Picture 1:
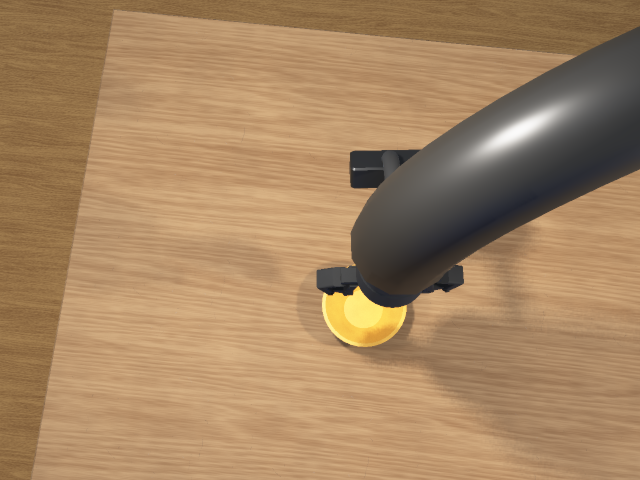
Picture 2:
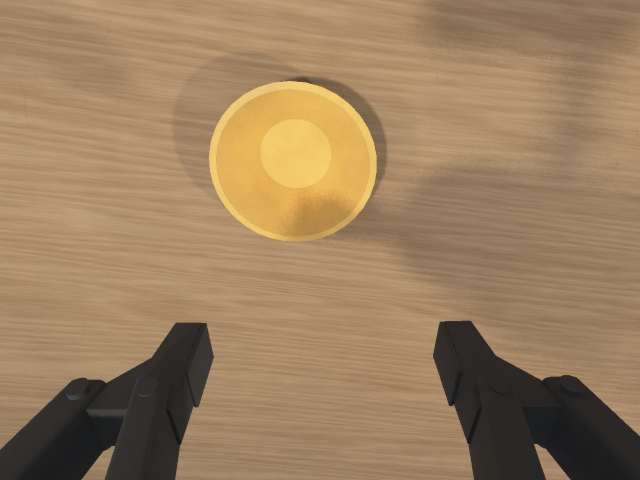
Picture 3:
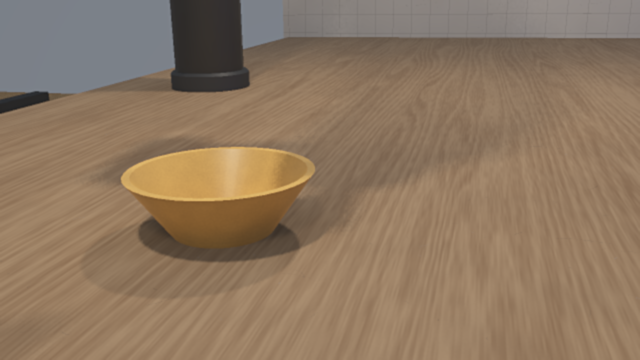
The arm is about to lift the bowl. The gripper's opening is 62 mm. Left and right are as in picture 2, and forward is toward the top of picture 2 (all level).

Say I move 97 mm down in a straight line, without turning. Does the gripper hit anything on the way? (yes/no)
no
